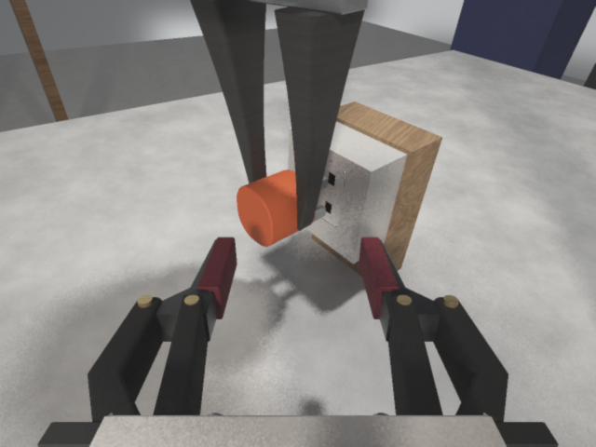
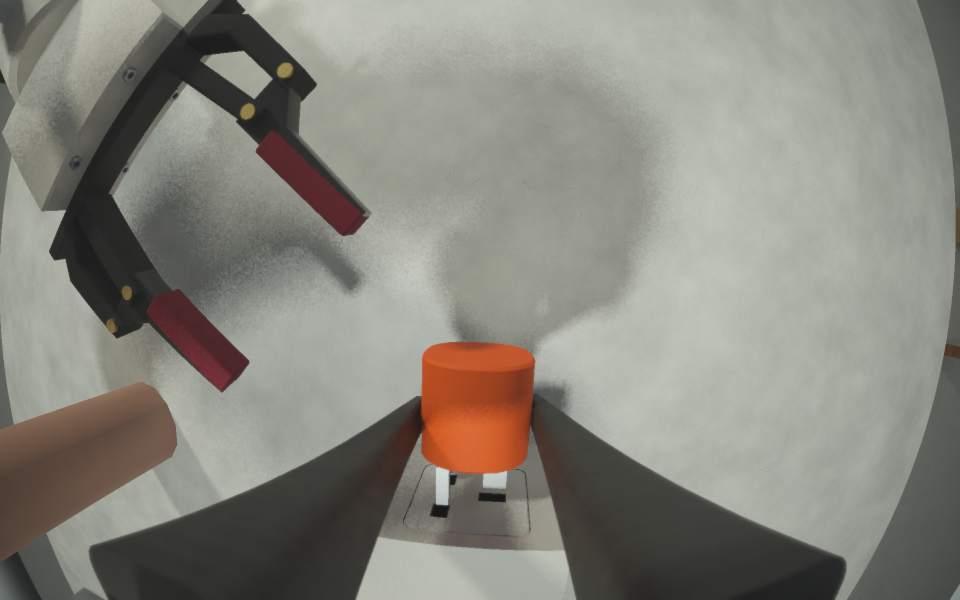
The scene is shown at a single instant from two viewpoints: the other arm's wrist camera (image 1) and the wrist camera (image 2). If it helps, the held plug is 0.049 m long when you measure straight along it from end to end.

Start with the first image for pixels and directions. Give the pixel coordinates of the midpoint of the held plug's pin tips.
x=314, y=190
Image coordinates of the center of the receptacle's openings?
x=319, y=187
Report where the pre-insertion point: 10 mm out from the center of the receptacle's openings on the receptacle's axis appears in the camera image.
x=308, y=192
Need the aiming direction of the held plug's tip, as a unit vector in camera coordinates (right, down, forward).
[0.75, -0.38, 0.54]
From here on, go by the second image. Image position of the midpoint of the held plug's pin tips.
x=472, y=485
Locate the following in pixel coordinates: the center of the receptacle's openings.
x=471, y=496
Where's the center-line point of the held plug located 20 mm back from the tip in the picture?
x=475, y=436
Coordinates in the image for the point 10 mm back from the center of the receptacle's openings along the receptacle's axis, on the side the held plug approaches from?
x=471, y=472
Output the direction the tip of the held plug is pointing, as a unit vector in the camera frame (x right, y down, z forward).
[-0.05, 1.00, 0.07]
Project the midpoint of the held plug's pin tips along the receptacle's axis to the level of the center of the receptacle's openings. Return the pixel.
x=472, y=495
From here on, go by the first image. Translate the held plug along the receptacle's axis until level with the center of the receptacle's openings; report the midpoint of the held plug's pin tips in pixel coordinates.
x=319, y=188
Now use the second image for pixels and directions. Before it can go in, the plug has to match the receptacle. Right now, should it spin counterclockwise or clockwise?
clockwise
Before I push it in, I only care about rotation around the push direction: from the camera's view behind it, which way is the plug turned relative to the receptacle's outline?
Counterclockwise
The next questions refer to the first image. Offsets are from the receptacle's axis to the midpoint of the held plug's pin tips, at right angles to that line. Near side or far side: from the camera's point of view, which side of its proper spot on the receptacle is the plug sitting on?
Far side
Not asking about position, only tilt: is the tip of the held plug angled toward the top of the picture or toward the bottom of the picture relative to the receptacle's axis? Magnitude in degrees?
1 degree down
